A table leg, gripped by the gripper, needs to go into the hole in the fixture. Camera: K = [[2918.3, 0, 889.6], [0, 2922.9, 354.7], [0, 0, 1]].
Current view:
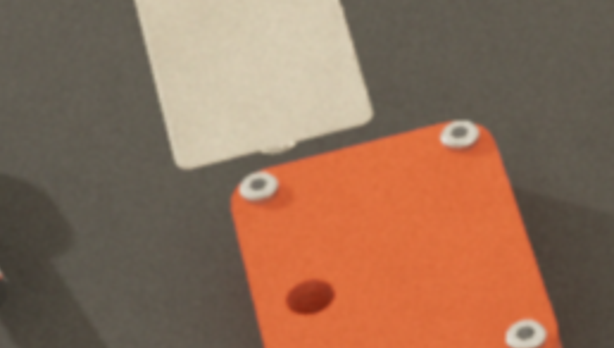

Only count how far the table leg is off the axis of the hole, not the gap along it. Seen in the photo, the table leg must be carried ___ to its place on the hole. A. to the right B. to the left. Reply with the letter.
B
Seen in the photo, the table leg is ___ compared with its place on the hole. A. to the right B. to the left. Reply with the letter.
A
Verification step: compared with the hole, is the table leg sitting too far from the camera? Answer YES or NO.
YES
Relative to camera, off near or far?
Far
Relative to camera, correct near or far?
Near
